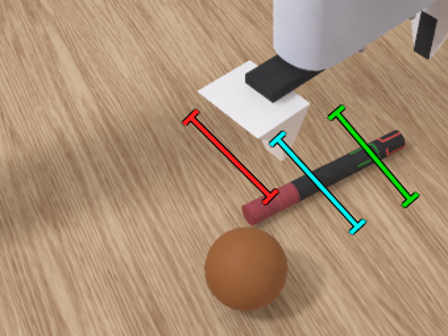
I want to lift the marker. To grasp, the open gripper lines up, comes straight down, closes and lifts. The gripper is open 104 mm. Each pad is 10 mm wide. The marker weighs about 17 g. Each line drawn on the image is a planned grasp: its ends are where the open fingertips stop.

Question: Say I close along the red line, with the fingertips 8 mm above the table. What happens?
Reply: A finger hits the marker on the way in.
